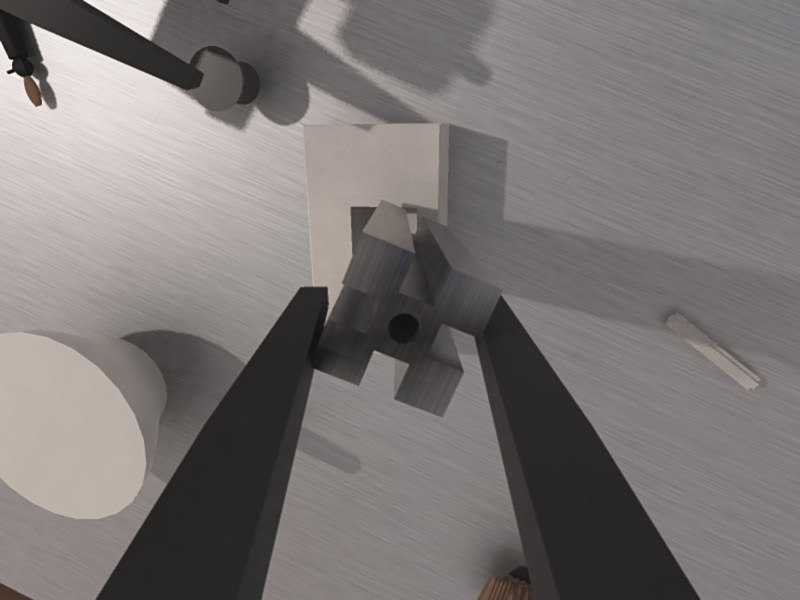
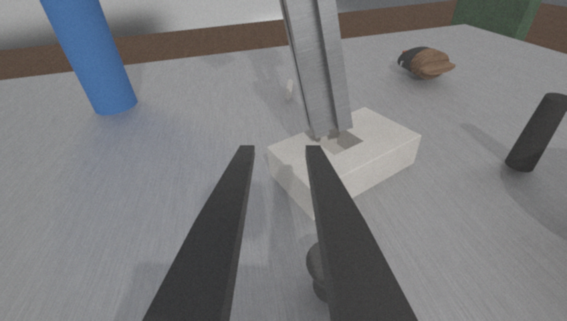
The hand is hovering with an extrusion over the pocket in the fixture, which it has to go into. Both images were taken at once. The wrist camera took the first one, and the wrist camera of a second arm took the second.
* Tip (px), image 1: [400, 244]
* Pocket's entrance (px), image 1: [383, 240]
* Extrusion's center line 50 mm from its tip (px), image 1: [401, 265]
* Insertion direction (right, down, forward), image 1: [0.21, -0.31, 0.93]
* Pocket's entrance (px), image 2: [336, 139]
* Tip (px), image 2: [328, 126]
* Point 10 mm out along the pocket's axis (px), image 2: [336, 128]
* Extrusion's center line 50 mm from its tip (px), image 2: [317, 65]
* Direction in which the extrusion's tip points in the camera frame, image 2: [0.25, 0.85, 0.47]
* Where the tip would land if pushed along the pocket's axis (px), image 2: [328, 133]
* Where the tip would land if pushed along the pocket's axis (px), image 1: [404, 241]

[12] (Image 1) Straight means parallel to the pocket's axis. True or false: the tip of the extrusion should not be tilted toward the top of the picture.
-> False

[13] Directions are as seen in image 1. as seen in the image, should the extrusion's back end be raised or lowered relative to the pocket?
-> it should be lowered.

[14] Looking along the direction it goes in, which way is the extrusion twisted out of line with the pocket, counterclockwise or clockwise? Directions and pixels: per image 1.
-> It's twisted 22.4° clockwise out of line.

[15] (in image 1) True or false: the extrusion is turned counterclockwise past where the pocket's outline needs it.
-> False

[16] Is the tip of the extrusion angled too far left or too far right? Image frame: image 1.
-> Too far left

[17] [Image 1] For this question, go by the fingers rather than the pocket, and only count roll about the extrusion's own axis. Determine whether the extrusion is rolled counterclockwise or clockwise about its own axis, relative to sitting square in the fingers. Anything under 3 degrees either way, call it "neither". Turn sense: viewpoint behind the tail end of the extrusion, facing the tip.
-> Clockwise

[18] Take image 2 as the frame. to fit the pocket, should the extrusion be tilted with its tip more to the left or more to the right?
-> left

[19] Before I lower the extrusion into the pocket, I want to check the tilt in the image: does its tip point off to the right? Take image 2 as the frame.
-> Yes

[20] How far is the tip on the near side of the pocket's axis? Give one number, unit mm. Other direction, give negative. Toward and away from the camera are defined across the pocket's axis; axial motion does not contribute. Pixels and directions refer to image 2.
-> -7

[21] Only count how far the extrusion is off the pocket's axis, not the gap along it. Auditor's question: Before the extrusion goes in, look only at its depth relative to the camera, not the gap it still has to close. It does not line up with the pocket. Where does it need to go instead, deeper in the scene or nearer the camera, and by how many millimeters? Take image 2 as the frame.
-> Nearer the camera, 7 mm

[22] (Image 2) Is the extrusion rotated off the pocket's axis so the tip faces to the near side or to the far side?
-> Near side
